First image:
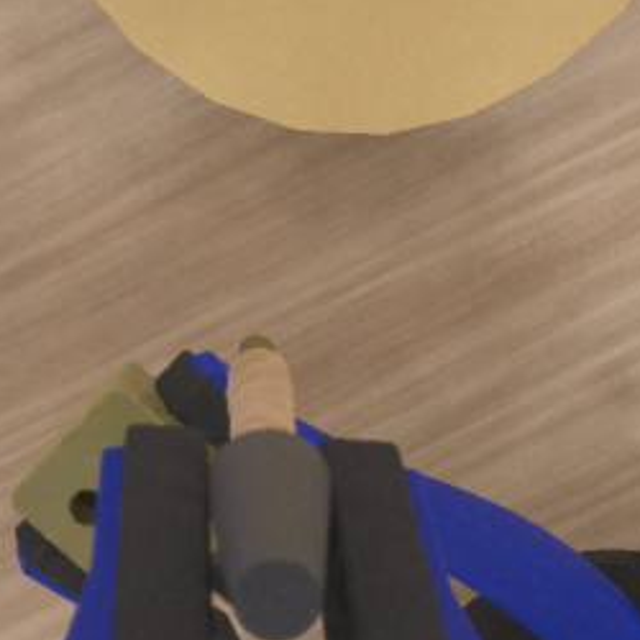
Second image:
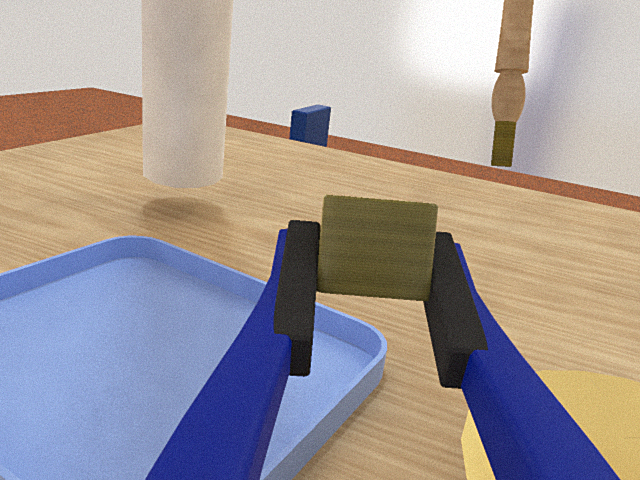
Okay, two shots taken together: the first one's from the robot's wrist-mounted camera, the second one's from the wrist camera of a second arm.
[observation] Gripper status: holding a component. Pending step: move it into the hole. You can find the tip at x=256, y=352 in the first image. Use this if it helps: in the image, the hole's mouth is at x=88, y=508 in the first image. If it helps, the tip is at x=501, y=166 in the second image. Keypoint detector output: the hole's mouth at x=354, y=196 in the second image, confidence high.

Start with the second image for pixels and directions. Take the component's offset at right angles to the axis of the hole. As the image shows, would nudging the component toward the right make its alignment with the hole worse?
Yes

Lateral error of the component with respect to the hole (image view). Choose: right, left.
Right

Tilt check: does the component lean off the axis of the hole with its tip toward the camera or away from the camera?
away

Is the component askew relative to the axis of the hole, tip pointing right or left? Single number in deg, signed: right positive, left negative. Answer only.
0
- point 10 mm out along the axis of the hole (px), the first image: x=78, y=533
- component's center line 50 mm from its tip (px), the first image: x=267, y=488
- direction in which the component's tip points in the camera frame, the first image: [0.01, -0.30, 0.96]
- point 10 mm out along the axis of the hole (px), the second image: x=359, y=147
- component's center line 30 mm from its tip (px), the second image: x=517, y=13
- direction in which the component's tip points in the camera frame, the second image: [-0.07, 0.99, 0.11]
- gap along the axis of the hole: 8.6 mm
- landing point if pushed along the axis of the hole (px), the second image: x=496, y=208
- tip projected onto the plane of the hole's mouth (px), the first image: x=256, y=339

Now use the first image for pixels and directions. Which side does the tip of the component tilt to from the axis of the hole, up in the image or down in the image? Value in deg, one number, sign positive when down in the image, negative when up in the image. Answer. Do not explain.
-2

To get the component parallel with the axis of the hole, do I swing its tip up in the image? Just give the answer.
no
